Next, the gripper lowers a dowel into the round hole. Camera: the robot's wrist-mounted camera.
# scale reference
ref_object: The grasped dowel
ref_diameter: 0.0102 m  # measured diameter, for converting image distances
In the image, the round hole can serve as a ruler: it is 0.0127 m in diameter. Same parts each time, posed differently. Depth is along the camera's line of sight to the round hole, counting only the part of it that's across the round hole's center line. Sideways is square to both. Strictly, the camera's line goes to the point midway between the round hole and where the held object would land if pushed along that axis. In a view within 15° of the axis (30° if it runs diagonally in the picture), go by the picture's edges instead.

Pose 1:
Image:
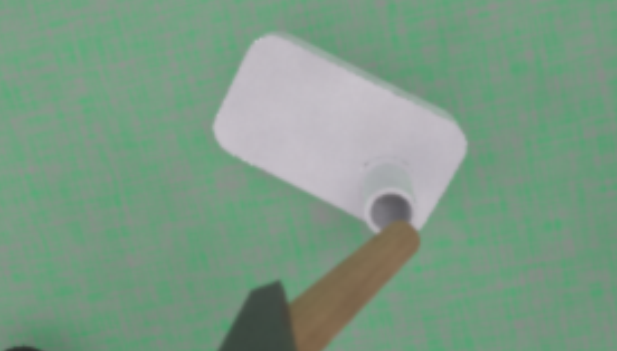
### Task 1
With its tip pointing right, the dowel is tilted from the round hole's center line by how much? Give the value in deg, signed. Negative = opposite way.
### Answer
19
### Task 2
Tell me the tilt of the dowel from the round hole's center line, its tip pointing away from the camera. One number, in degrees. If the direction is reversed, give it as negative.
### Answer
11
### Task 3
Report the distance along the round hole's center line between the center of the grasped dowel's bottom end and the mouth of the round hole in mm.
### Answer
20.1 mm

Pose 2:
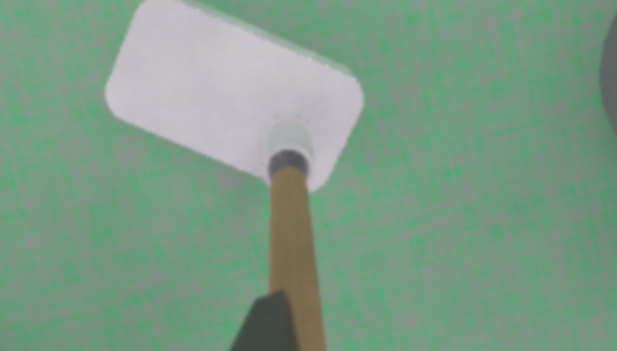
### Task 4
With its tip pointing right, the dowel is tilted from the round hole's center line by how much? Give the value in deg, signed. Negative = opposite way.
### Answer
0
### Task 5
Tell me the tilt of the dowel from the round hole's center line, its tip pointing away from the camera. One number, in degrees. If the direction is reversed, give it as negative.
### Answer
0
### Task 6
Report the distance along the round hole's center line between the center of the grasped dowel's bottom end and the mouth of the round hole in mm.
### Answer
11.1 mm

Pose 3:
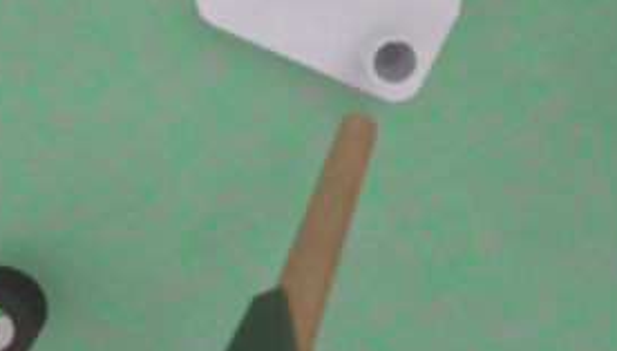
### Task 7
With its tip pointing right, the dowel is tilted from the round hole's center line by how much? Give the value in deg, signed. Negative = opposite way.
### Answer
23
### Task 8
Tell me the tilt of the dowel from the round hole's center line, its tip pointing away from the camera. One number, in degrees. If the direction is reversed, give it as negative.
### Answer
-5
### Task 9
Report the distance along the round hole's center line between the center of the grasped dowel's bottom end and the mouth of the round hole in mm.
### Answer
20.4 mm

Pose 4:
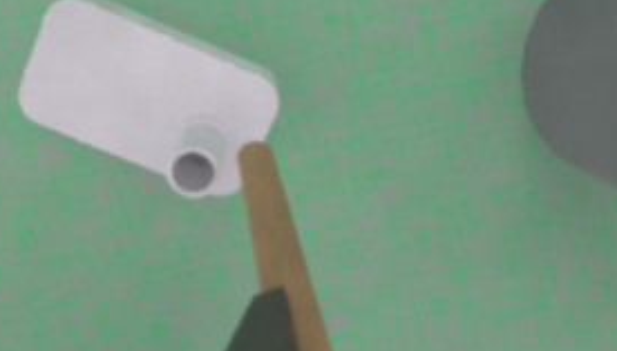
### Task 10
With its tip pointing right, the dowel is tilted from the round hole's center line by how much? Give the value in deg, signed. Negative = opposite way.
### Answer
-9
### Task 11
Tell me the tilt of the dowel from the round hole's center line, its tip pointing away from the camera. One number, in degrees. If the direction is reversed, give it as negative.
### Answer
-4
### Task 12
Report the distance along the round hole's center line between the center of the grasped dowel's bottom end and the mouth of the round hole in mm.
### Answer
9.8 mm

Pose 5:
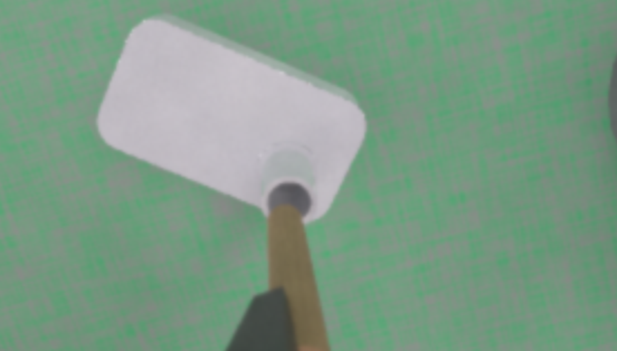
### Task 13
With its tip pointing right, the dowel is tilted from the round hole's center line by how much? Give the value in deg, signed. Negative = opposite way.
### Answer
-1
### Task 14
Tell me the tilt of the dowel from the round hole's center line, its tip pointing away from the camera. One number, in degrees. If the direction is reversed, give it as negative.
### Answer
9
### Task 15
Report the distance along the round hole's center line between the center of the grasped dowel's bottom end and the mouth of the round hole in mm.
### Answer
1.9 mm

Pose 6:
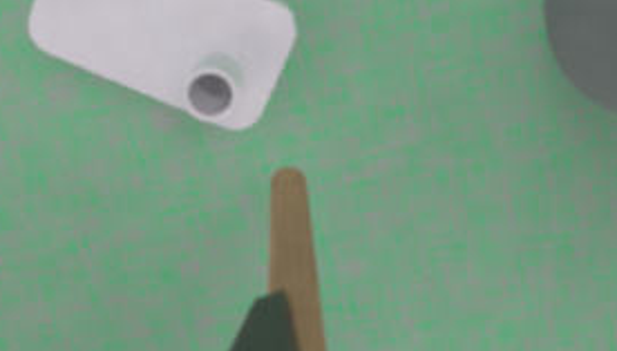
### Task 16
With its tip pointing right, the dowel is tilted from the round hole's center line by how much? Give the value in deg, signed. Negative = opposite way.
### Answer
0
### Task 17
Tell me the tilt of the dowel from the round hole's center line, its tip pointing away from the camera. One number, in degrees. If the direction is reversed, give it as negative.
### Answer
0
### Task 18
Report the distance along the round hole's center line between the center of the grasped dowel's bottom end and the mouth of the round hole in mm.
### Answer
8.9 mm

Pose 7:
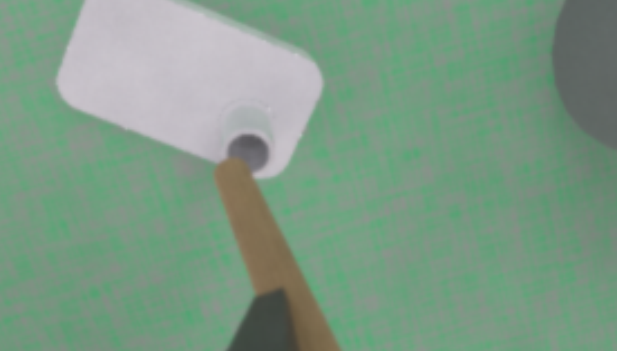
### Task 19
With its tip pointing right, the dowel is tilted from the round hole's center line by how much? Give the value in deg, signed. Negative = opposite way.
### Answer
-10
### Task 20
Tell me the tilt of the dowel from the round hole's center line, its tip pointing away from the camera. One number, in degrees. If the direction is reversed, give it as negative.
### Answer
-2
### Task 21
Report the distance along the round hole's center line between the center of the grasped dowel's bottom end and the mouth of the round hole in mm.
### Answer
10.6 mm

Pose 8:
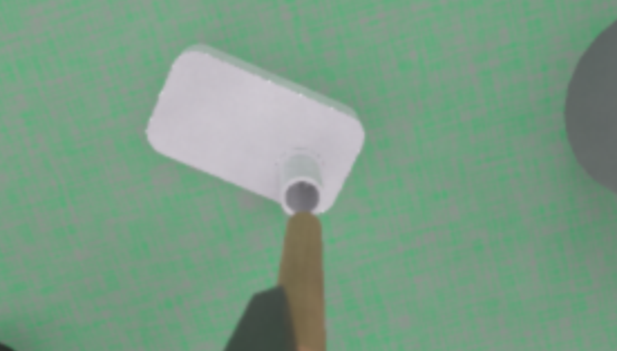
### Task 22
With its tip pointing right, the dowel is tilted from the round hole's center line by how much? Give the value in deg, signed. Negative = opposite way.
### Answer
2
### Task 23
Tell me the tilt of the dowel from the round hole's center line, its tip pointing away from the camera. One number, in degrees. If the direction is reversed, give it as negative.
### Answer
11
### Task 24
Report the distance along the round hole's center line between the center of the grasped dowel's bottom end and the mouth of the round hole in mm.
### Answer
46.8 mm
